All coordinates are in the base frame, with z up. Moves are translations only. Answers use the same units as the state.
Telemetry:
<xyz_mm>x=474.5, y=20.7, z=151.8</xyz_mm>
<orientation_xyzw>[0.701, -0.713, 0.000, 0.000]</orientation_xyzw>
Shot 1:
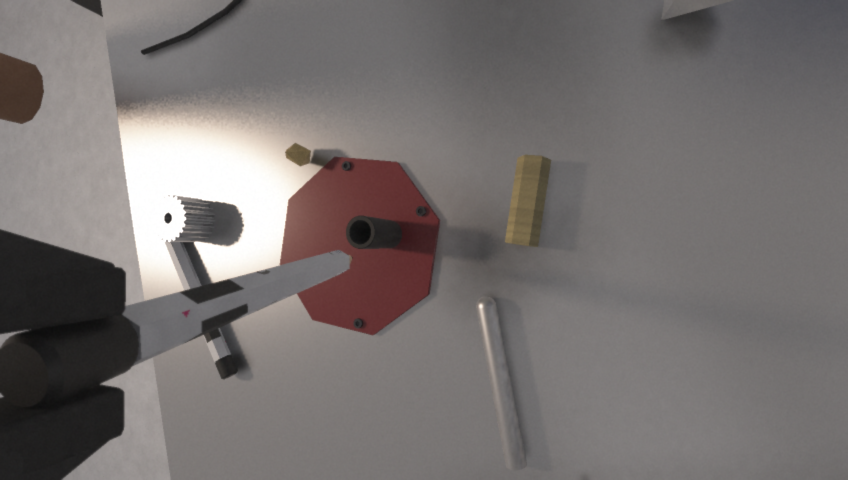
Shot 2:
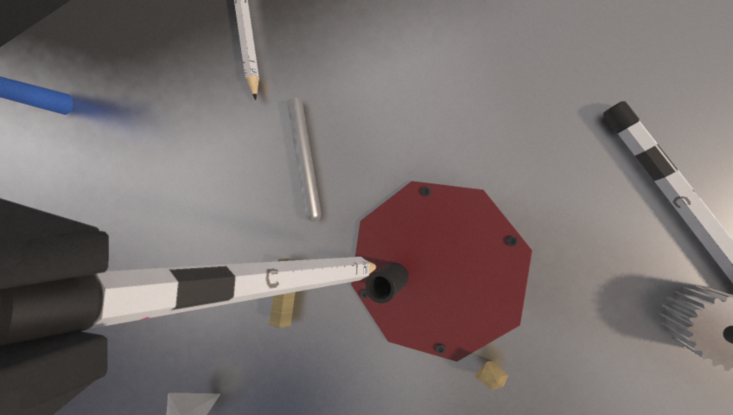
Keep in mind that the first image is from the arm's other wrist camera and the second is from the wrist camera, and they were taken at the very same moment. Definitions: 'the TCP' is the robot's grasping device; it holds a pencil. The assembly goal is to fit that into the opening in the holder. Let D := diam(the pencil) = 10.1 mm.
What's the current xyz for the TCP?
x=474.5, y=20.7, z=151.8
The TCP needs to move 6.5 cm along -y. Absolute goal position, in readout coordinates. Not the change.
x=474.5, y=-44.3, z=151.8
